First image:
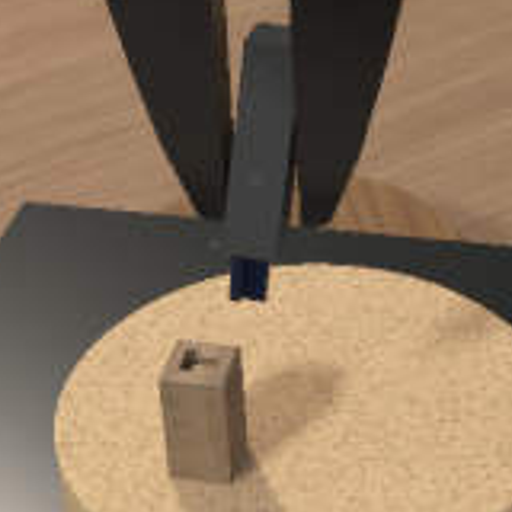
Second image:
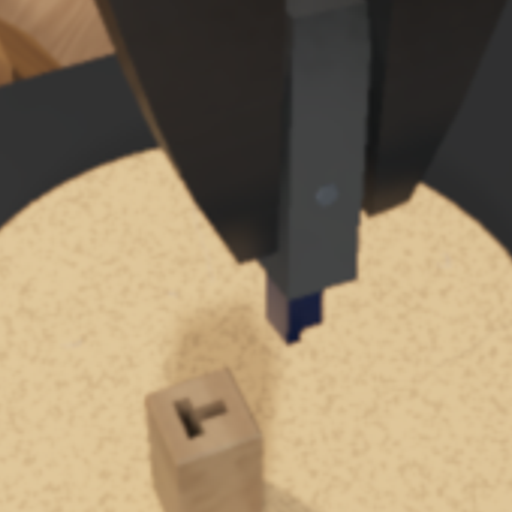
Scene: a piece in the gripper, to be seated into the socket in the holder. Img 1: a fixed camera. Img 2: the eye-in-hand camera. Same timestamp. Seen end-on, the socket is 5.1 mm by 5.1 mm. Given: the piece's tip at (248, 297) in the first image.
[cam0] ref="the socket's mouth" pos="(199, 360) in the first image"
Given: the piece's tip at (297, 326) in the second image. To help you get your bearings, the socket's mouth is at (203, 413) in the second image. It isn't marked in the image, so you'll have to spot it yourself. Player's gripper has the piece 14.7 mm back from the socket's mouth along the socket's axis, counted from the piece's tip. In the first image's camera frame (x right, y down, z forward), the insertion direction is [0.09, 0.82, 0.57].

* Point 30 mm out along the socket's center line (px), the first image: (184, 182)
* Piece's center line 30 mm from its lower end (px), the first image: (273, 85)
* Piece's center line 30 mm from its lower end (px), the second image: (304, 54)
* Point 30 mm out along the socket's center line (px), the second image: (195, 227)
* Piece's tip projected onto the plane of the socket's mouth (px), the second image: (294, 411)
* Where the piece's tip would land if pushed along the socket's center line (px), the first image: (254, 382)

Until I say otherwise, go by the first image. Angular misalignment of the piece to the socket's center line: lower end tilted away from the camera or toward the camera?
Toward

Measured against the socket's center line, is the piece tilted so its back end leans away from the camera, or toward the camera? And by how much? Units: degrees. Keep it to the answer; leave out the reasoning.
Away, 12°

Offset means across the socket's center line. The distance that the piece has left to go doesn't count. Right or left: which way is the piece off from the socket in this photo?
It's off to the right.

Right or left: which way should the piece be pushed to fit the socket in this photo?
It should be pushed to the left.

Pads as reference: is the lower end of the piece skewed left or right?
Left

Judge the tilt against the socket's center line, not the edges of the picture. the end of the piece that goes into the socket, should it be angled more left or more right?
right

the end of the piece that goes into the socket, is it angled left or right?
left

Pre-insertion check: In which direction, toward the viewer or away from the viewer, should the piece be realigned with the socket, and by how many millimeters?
Away from the viewer, 6.0 mm
